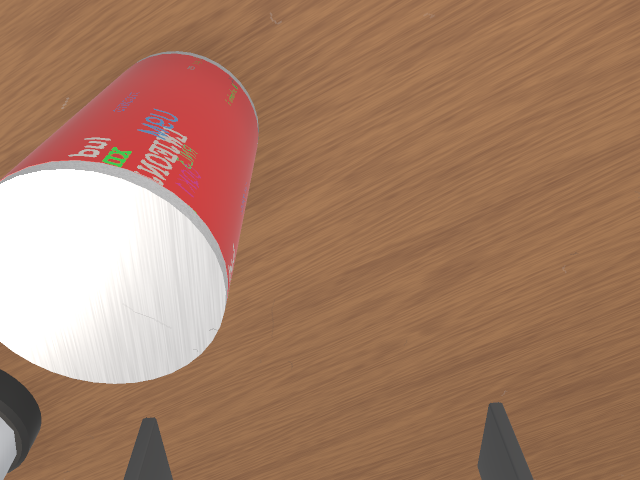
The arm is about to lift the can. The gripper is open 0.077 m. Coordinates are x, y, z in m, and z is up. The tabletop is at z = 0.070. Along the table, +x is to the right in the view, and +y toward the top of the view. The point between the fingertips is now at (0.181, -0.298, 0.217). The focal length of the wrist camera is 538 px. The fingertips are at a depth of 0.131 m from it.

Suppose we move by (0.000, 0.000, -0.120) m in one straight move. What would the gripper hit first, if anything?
The can

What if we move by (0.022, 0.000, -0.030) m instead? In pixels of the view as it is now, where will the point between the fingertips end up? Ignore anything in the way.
(395, 353)

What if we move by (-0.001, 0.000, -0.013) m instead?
(319, 398)
